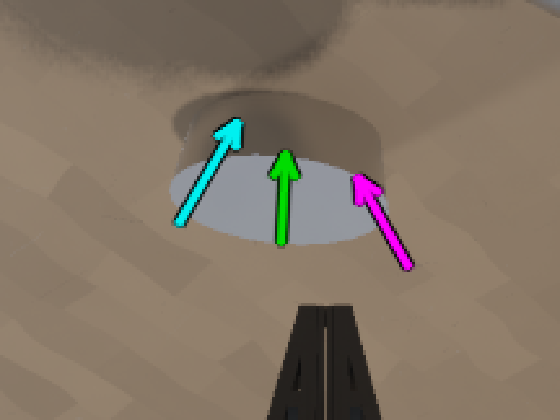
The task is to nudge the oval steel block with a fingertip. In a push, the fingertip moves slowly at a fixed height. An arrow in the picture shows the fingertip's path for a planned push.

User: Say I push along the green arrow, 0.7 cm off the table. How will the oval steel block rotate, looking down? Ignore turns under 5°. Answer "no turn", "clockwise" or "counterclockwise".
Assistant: no turn
